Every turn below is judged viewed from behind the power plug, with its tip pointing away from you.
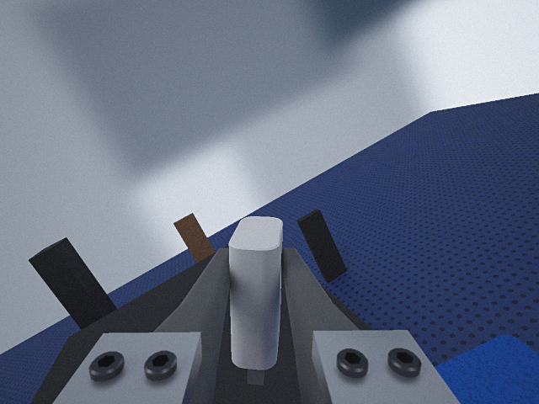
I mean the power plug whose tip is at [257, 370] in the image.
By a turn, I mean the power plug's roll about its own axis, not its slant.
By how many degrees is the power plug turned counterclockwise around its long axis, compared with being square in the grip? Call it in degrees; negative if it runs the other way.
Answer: -7.4
